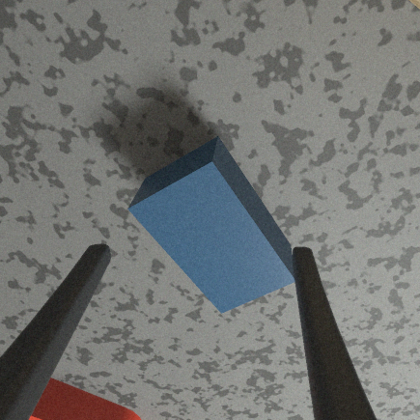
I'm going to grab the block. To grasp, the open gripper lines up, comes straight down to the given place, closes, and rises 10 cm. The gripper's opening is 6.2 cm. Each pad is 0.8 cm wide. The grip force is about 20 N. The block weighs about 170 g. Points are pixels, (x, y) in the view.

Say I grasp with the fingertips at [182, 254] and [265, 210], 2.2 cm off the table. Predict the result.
It's held firmly, and lifts cleanly.
